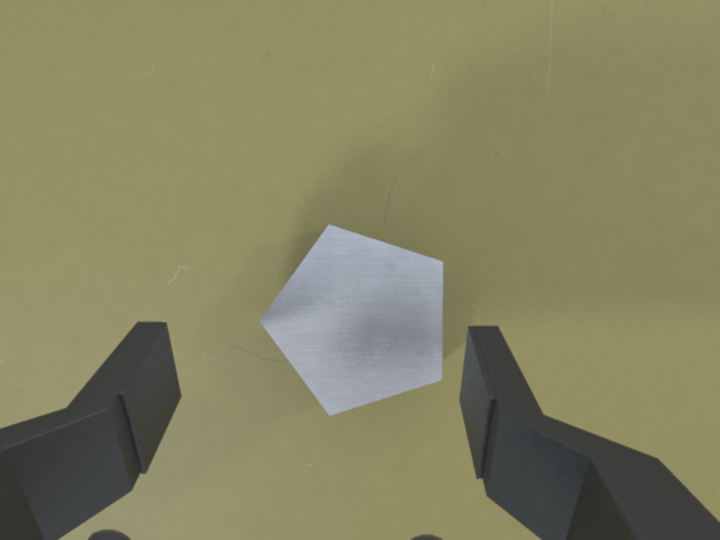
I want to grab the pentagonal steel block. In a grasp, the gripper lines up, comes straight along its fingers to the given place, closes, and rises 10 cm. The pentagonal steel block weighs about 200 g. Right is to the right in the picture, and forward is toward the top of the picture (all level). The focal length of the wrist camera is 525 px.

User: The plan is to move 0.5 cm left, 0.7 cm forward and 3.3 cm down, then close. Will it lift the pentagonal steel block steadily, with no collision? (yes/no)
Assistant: no

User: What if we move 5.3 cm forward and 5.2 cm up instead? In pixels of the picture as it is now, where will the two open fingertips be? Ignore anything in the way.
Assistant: (9, 13) and (549, 16)
